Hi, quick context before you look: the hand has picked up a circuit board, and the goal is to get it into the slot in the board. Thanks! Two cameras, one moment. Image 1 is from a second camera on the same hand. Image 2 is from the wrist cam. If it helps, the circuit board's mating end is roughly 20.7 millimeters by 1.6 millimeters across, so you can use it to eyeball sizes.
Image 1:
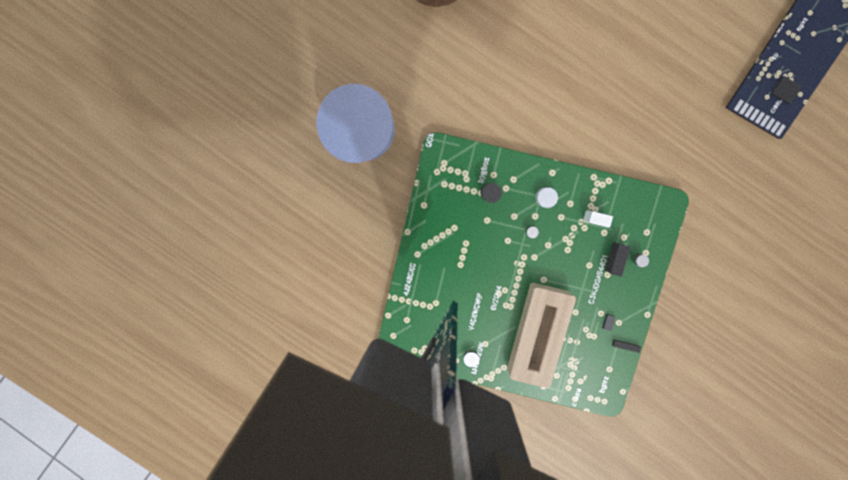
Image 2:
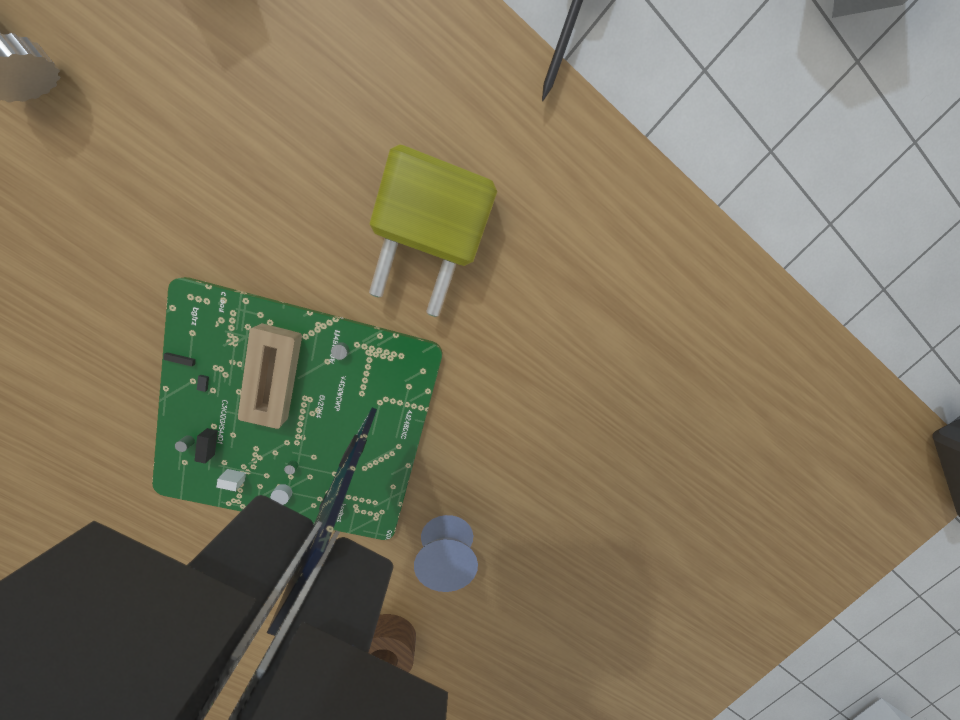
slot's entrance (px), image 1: [542, 338]
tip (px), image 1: [438, 331]
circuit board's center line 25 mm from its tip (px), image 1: [433, 365]
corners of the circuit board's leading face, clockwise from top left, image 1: [453, 300], [457, 302], [423, 362], [419, 360]
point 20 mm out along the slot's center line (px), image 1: [557, 363]
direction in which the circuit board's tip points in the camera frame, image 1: [0.08, -0.11, 0.99]
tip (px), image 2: [358, 436]
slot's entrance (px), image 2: [265, 380]
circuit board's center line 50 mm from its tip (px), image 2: [305, 566]
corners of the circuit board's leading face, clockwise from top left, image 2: [372, 406], [377, 409], [345, 464], [340, 462]
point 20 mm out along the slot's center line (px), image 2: [234, 403]
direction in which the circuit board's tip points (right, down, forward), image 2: [-0.08, -0.31, 0.95]
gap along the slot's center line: 0.0206 m
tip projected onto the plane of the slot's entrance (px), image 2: [372, 408]
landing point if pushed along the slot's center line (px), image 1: [439, 311]

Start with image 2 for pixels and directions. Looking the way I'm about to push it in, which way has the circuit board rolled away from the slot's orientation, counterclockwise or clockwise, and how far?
Clockwise, 15°.

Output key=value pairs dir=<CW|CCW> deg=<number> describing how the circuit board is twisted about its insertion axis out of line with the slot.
dir=CW deg=15

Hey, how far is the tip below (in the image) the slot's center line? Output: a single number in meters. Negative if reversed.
0.0107

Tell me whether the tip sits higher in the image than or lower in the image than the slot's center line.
lower

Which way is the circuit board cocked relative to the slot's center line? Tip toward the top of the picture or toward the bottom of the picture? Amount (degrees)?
up, 1 deg

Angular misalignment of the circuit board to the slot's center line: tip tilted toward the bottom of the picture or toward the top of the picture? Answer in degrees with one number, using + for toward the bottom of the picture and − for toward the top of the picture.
-1

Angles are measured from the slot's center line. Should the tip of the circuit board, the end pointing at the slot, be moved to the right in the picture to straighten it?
Yes

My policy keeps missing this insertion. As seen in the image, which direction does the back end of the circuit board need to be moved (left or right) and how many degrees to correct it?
Left, 2 degrees

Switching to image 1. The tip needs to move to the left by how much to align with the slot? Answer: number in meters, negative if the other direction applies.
-0.0302

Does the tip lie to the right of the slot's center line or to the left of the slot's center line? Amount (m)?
left, 0.0302 m

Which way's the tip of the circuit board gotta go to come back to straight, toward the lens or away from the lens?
Toward

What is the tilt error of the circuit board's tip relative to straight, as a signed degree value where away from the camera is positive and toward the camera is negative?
+2°
